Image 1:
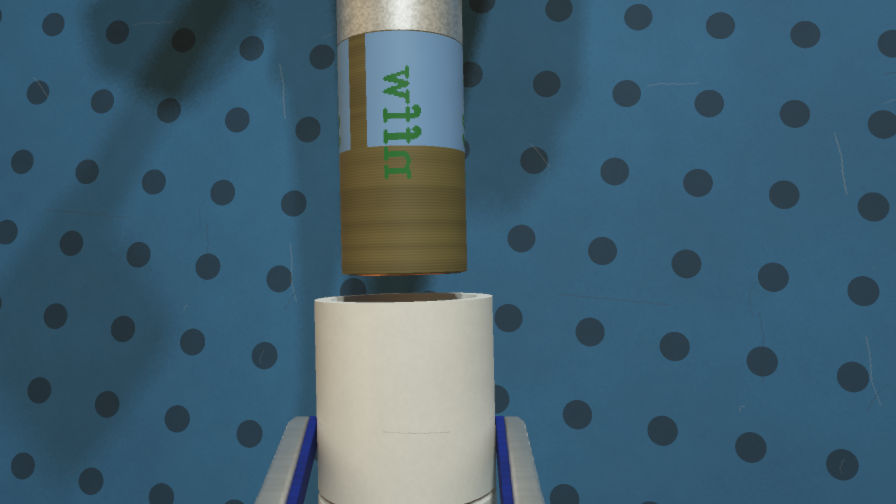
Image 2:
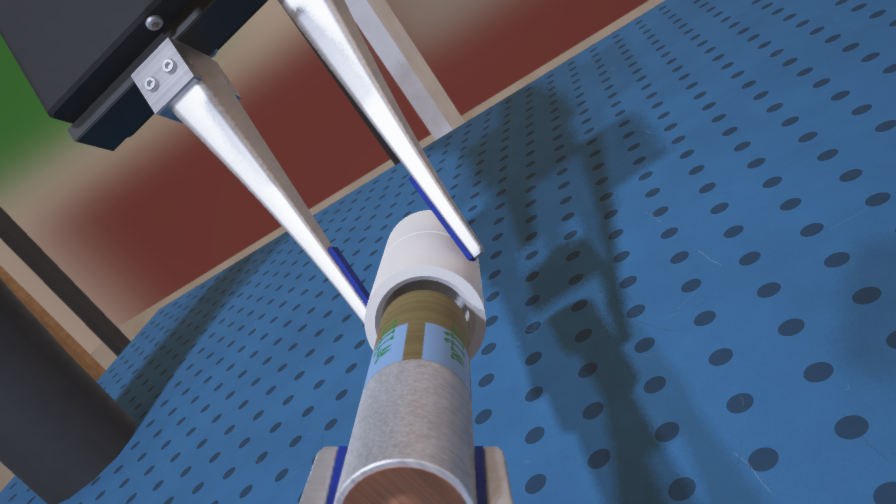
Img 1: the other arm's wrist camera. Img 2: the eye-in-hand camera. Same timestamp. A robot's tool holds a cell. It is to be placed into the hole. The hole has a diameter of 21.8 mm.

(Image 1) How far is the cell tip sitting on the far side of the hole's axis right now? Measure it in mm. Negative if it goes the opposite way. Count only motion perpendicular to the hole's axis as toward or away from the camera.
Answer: 0

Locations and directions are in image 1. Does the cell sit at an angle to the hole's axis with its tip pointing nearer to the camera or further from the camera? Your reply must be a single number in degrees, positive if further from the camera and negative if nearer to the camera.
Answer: 0

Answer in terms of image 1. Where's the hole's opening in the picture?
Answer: (404,297)

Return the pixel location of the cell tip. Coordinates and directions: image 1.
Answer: (404,273)

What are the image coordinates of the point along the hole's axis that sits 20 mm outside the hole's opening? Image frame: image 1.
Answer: (401,178)

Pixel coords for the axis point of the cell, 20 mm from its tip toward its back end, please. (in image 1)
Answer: (402,154)

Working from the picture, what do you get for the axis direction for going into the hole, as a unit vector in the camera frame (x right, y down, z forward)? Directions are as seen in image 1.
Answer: [0.02, 1.00, -0.01]

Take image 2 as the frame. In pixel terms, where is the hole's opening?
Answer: (425,323)

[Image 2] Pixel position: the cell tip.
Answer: (424,330)

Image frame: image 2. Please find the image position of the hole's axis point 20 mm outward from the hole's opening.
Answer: (421,359)

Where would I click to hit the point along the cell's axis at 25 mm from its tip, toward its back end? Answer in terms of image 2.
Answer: (419,379)

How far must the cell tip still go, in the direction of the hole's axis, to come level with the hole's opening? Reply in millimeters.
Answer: 4 mm

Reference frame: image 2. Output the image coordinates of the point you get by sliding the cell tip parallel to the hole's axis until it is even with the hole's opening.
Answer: (424,324)

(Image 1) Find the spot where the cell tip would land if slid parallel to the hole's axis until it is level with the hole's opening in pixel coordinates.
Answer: (405,297)
